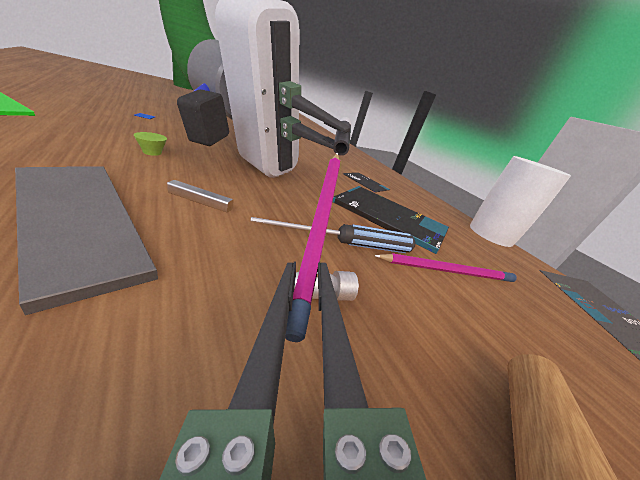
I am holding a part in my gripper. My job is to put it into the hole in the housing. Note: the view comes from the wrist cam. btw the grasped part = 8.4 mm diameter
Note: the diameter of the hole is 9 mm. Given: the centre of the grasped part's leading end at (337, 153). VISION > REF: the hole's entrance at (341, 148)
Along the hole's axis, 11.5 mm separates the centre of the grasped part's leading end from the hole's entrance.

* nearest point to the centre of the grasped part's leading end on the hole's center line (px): (340, 155)
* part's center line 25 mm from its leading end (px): (333, 170)
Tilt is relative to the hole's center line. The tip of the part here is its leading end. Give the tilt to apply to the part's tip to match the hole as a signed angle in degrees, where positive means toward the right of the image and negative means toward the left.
-2°
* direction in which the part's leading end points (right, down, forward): [0.16, -0.70, 0.70]
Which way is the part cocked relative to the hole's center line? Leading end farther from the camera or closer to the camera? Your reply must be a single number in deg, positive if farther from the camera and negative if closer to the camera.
0
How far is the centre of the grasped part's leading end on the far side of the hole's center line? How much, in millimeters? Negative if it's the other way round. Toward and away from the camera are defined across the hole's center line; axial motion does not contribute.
-1
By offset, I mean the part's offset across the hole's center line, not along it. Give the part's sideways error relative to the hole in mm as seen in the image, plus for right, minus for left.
-2 mm
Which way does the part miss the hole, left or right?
left
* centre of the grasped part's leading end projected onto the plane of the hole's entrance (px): (338, 146)
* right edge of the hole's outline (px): (346, 148)
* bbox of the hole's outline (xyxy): [335, 142, 346, 153]
